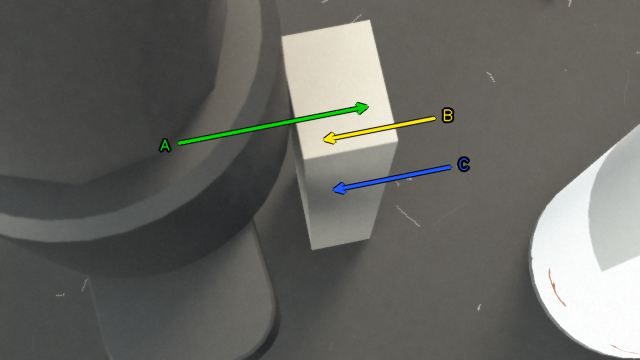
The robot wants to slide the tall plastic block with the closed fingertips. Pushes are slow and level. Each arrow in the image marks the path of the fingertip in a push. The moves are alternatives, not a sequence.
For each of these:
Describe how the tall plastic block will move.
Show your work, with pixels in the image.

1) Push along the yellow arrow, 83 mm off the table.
Center of mass: (334, 160)
Path: (433, 118) to (325, 139)
The push is 83 mm up, and the edge of the base is 11 mm past the center of mass.
Tipping takes table friction over about 0.1, and most tables have more.
Answer: It starts to tip over.

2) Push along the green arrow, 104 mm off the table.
Center of mass: (334, 160)
Path: (179, 143) to (366, 106)
The push is 104 mm up, and the edge of the base is 11 mm past the center of mass.
Tipping takes table friction over about 0.1, and most tables have more.
Answer: It starts to tip over.
